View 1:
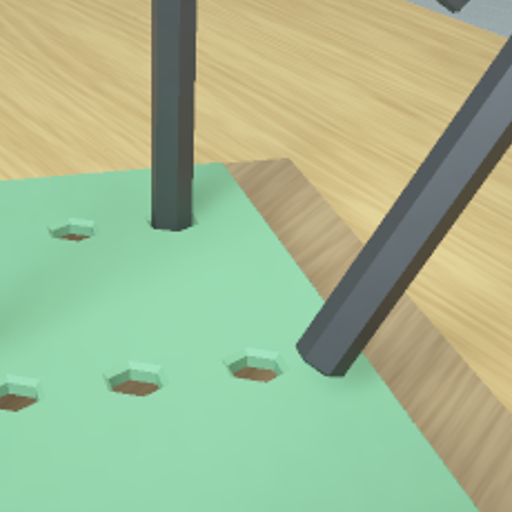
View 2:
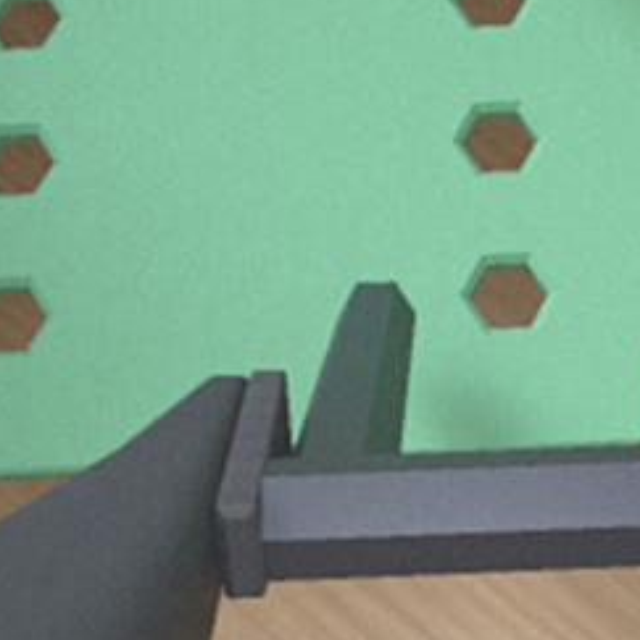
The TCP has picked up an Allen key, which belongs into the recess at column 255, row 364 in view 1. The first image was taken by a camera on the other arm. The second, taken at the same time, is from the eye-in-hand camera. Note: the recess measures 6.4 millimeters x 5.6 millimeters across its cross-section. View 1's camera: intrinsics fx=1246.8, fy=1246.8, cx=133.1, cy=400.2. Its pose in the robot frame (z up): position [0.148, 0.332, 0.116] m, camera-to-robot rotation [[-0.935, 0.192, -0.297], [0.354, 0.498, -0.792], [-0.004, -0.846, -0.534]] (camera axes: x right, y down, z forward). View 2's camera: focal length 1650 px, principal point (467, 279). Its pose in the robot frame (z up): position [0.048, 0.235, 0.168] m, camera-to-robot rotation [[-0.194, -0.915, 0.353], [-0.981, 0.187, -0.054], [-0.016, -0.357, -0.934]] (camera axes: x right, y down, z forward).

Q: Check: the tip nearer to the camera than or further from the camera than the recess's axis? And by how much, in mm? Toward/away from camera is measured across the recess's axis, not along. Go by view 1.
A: 8.4 mm nearer

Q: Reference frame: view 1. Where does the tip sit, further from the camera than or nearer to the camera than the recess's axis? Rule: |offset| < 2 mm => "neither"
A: nearer

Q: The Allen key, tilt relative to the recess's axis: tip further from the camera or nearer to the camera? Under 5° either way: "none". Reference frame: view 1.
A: nearer

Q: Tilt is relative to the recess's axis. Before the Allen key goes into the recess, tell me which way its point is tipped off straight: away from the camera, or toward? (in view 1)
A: Toward

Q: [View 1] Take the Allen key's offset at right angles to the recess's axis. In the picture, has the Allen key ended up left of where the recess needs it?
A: No

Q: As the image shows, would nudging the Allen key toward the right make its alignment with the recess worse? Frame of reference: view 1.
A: Yes

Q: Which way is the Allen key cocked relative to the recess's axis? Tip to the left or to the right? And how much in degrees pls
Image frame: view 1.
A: 29° left
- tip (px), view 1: (317, 363)
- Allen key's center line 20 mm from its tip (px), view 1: (432, 200)
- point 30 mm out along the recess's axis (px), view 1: (270, 102)
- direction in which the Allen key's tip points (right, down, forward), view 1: [-0.51, 0.78, 0.37]
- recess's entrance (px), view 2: (508, 293)
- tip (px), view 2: (377, 314)
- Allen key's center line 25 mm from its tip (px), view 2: (359, 397)
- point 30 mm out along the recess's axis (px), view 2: (512, 126)
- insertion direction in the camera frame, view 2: [0.02, 0.36, 0.93]
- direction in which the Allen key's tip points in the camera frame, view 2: [-0.01, -0.18, 0.98]
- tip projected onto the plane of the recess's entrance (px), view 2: (382, 337)
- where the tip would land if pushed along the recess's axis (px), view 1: (313, 409)
